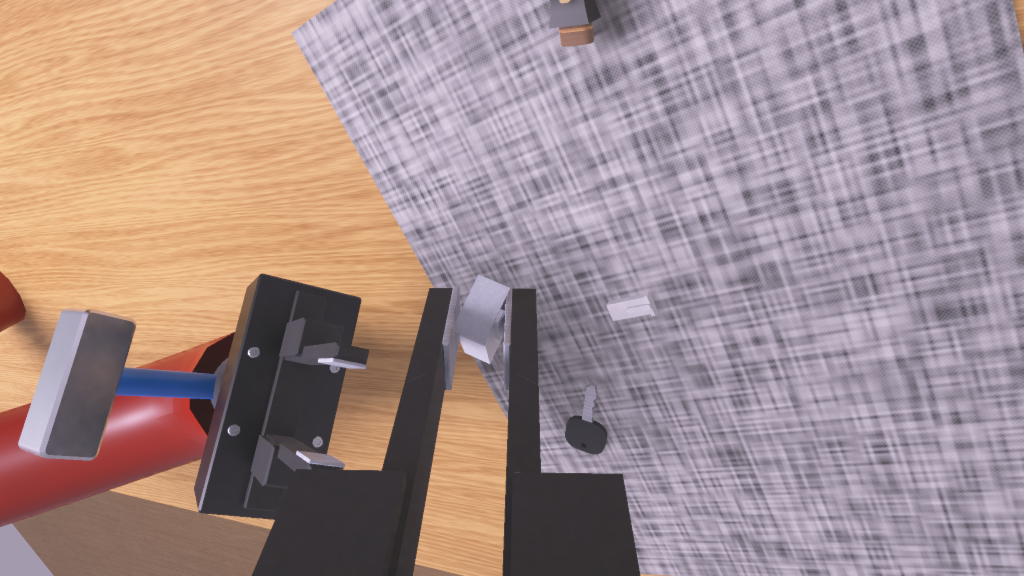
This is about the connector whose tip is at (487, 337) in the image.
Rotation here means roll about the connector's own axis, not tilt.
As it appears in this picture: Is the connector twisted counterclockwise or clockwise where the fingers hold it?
clockwise
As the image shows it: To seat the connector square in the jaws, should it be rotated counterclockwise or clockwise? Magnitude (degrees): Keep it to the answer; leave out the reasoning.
23.7 degrees counterclockwise
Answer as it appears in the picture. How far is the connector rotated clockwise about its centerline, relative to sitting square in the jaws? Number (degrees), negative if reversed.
23.7
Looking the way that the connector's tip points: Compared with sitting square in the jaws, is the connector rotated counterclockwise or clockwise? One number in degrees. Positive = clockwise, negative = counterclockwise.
23.7
